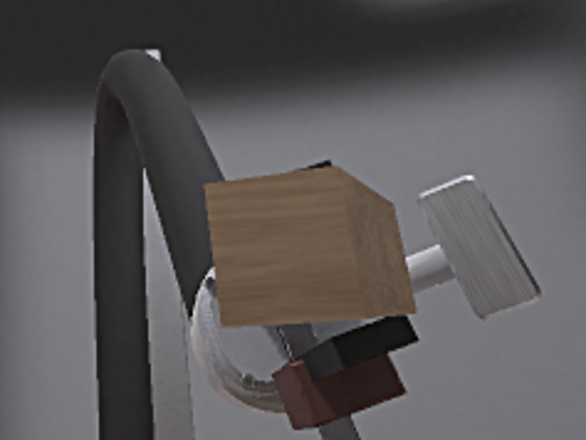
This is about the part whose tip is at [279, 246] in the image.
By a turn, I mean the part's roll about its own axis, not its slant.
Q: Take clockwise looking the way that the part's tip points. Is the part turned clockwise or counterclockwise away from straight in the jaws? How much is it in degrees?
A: counterclockwise, 16°
